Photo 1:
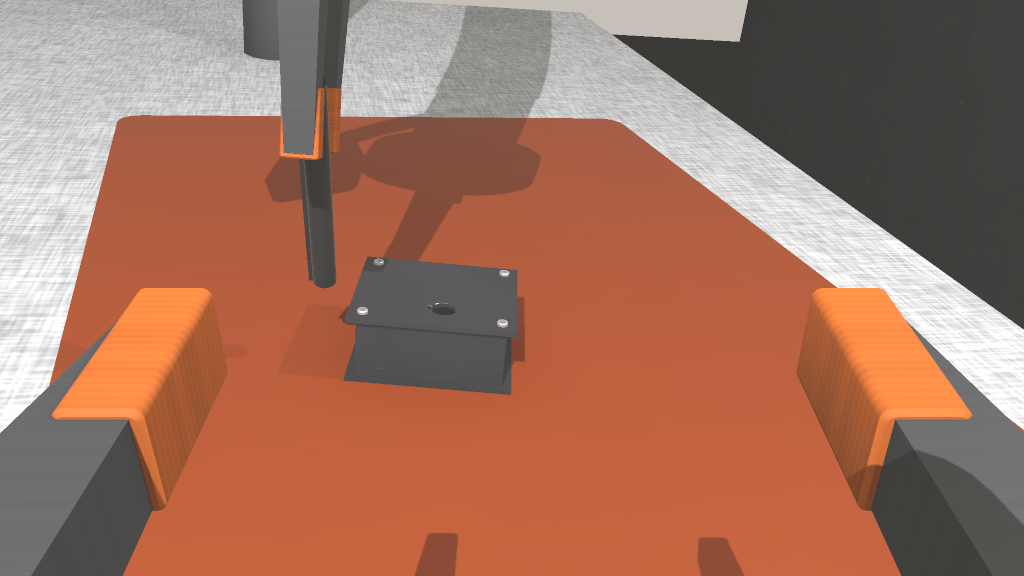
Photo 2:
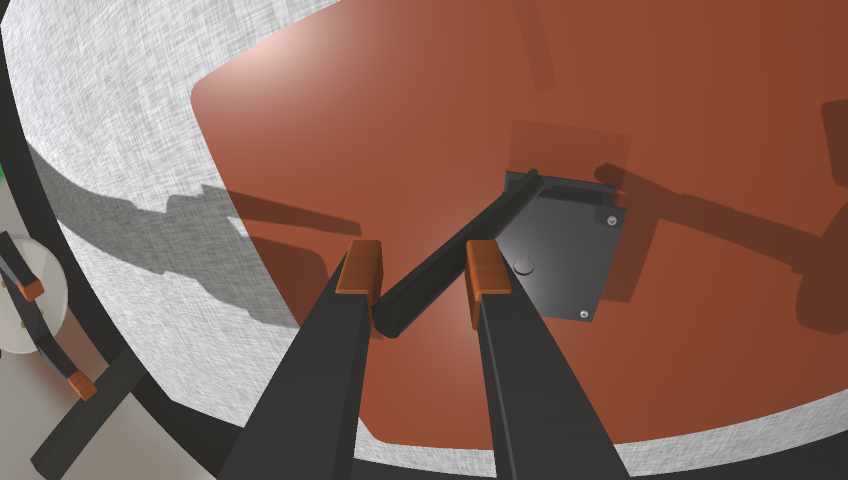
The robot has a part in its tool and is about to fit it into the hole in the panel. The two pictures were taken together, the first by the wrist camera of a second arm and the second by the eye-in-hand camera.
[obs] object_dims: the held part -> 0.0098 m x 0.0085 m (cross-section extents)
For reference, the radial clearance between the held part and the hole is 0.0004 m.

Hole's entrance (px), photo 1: [444, 308]
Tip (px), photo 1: [324, 279]
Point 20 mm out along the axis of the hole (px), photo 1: [447, 260]
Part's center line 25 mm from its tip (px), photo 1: [321, 230]
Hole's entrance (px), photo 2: [524, 267]
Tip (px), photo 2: [533, 182]
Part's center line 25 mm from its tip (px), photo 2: [507, 207]
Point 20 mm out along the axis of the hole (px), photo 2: [522, 294]
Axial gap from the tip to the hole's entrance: 8.7 mm
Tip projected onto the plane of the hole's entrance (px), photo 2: [533, 174]
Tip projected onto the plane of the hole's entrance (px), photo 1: [324, 300]

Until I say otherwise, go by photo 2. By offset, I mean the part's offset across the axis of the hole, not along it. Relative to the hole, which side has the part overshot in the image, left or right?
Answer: Right

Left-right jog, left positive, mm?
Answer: 3.3 mm

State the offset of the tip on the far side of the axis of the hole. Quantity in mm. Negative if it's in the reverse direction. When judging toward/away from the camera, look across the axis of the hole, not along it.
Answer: -44.1

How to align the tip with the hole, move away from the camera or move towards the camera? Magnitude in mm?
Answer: 44.1 mm away

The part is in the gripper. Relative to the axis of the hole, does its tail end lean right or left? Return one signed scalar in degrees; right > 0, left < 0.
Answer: -20

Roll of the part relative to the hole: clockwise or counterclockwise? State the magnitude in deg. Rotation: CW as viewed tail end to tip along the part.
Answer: 0°
